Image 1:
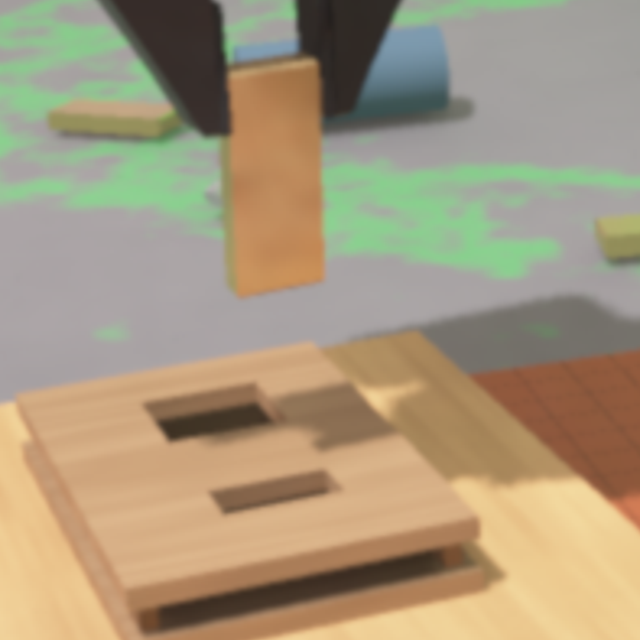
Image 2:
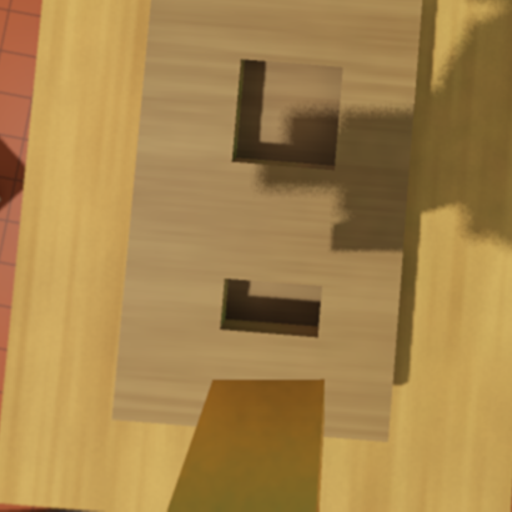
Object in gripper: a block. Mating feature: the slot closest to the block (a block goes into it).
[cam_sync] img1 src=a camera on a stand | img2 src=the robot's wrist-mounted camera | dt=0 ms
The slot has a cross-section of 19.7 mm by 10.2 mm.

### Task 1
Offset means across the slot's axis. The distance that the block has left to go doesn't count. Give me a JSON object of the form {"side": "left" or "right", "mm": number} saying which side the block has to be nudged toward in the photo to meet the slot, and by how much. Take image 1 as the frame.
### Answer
{"side": "left", "mm": 2.9}

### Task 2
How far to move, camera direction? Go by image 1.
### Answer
7.2 mm toward the camera.

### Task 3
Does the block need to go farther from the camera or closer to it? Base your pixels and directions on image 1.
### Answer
Closer to the camera, by 7.2 mm.

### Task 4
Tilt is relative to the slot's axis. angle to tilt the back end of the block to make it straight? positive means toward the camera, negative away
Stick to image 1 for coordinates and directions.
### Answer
-7°

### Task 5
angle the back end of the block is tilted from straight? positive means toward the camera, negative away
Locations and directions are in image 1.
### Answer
+7°

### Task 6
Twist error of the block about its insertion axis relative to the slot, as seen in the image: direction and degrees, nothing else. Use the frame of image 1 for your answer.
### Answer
counterclockwise 5°

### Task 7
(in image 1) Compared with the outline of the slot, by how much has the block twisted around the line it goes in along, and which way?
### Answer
Anticlockwise, 5°.

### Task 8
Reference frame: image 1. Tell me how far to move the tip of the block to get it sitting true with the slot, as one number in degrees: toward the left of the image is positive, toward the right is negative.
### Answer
-2°
